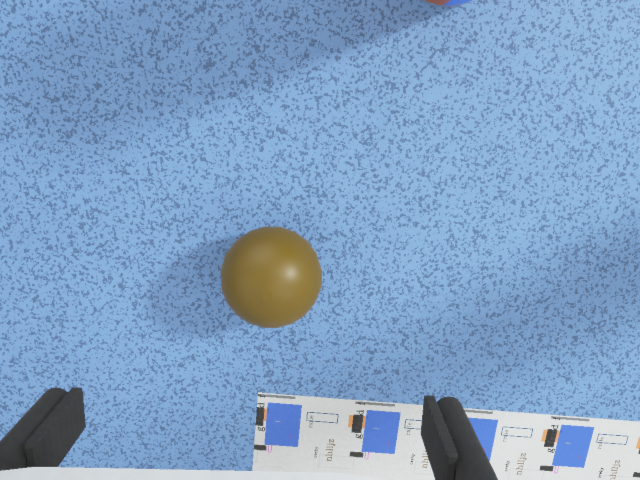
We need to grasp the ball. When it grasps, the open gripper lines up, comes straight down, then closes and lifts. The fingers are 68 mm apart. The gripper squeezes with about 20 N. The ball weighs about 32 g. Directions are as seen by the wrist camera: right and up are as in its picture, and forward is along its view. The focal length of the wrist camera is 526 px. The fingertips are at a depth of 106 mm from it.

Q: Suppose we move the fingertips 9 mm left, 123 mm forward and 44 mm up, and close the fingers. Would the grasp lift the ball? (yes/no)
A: no
